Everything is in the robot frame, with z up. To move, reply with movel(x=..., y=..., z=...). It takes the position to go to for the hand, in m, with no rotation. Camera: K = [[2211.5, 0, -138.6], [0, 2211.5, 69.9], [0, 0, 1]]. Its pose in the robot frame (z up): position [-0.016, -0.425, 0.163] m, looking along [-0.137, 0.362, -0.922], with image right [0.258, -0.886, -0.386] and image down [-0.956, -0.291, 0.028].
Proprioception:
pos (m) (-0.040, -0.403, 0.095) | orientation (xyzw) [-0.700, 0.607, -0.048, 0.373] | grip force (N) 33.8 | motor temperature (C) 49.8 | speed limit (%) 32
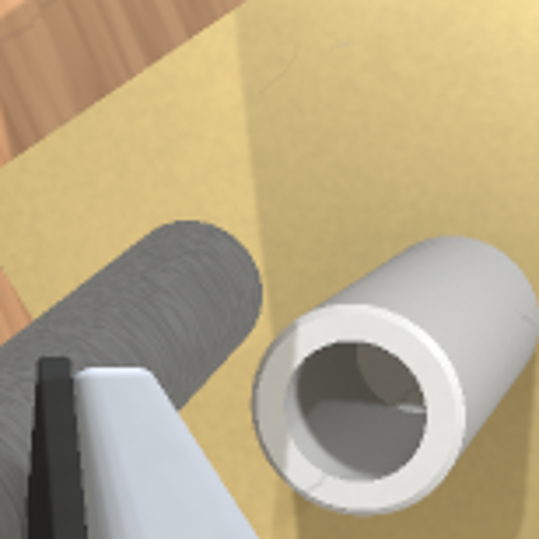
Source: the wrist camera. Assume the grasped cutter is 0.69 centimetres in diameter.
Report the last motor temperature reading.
49.8 C
